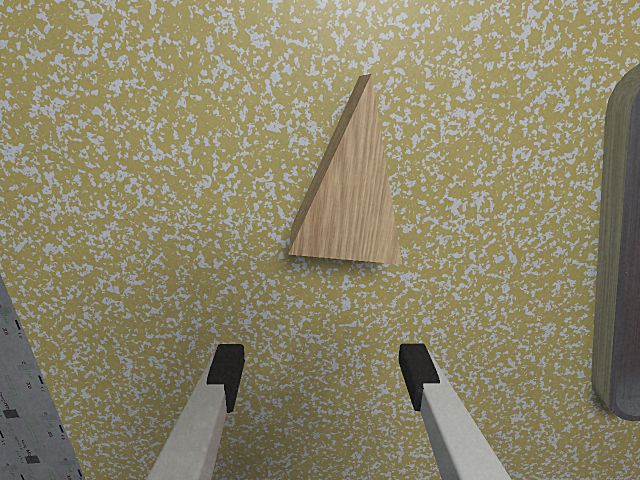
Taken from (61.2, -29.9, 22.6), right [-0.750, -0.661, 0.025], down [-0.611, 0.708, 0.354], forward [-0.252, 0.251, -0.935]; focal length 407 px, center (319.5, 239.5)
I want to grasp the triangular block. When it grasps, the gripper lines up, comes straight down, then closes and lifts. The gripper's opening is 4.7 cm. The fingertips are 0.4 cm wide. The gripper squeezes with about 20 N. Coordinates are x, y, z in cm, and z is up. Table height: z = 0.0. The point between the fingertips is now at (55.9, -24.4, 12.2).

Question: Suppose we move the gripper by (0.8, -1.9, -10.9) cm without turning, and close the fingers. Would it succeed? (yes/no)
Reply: no
